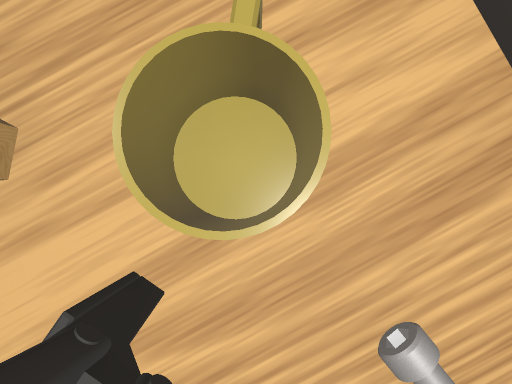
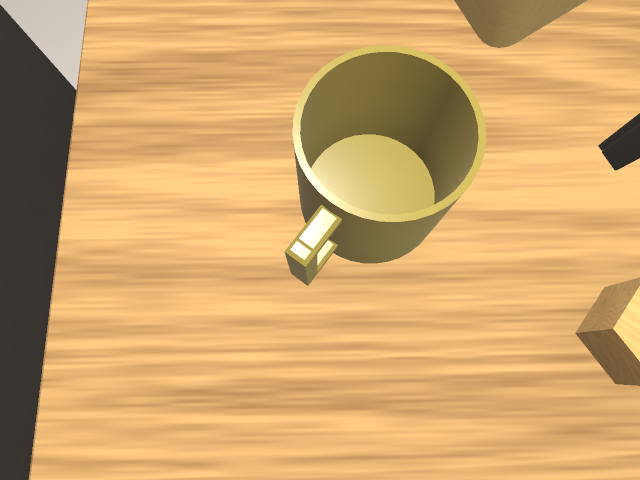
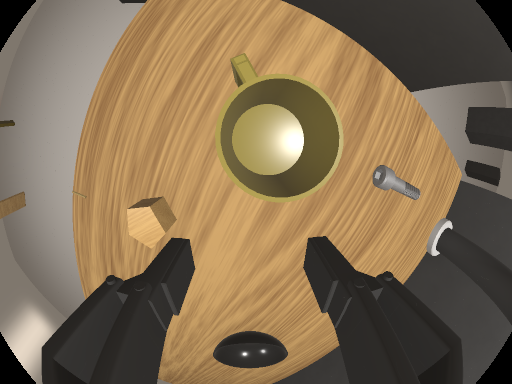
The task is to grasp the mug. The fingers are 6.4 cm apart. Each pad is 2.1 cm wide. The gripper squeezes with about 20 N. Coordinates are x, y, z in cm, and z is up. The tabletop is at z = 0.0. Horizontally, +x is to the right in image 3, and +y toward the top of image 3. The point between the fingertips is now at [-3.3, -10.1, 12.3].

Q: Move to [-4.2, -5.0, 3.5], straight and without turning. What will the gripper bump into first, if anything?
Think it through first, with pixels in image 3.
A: Path of the gripper's tip: [249, 255] to [238, 151]
Height above the table: 12.3 cm to 3.5 cm
After 4.0 cm, a finger hits the mug at [290, 201].
Answer: The mug

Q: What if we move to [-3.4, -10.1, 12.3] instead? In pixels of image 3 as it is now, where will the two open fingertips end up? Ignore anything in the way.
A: [190, 254] and [302, 253]

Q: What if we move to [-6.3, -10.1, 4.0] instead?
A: [186, 205] and [250, 205]

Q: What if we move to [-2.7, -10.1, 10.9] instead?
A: [206, 242] and [307, 240]

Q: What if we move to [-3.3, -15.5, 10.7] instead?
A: [210, 296] and [290, 295]
